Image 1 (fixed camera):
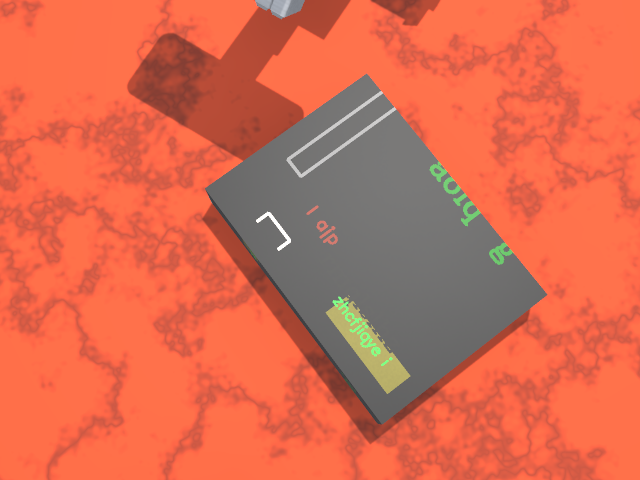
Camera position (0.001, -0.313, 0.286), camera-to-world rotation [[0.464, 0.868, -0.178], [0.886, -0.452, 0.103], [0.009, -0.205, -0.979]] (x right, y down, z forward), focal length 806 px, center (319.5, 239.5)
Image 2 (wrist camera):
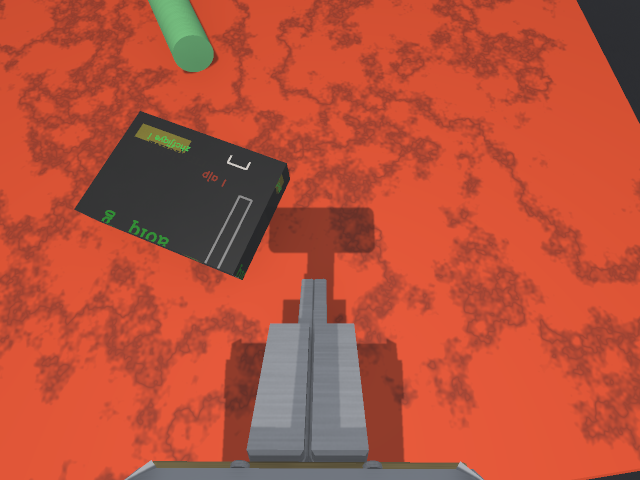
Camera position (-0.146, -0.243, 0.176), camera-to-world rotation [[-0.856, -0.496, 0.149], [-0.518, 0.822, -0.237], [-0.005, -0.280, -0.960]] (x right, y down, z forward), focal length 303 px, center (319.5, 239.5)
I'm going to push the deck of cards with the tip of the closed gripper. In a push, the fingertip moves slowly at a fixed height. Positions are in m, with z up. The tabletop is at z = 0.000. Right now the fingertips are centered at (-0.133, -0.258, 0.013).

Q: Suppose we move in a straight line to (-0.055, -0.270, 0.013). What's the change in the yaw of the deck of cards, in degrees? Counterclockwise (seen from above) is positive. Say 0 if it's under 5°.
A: 0

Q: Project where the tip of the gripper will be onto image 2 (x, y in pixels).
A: (211, 202)
